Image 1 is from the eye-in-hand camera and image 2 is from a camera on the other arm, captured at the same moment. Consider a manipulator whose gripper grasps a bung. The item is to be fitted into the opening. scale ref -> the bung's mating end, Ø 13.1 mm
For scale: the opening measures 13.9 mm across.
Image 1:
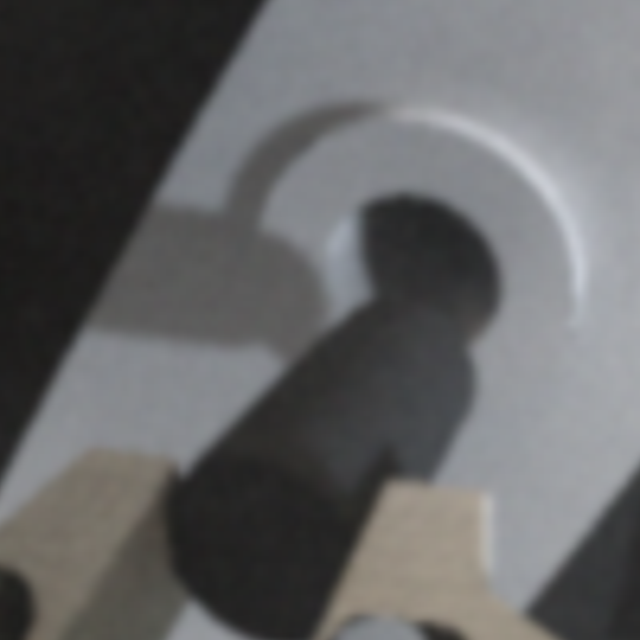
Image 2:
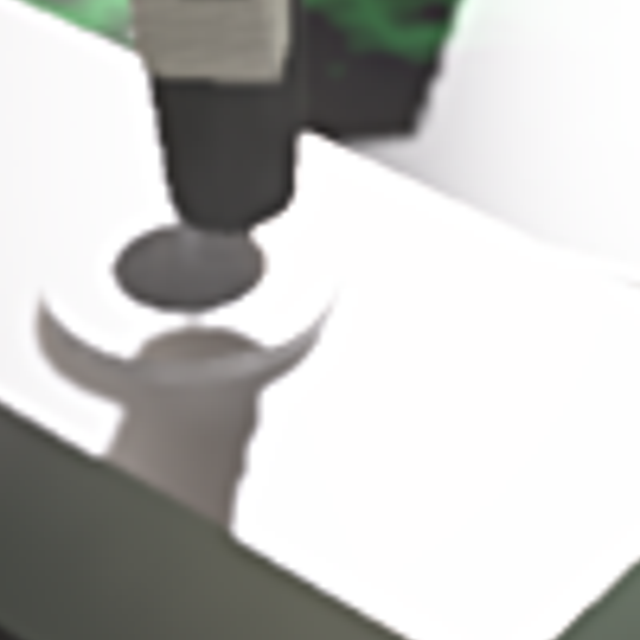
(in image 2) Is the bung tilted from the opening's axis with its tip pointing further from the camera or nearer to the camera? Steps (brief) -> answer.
If it were straight, the bung would be seen about 54° from end-on
It's seen about 49° from end-on
Its back end leans 54 - 49 = 5° nearer to the camera, so its tip points further from the camera
Answer: Further
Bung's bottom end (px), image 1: [402, 370]
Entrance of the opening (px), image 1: [413, 278]
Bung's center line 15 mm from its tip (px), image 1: [325, 470]
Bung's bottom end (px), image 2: [232, 188]
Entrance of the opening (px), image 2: [190, 266]
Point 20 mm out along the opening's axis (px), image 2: [177, 72]
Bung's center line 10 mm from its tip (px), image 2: [225, 97]
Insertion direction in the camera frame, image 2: [0.05, 0.80, 0.59]
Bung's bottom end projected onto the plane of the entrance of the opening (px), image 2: [236, 261]
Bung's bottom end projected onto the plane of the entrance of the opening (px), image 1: [428, 325]
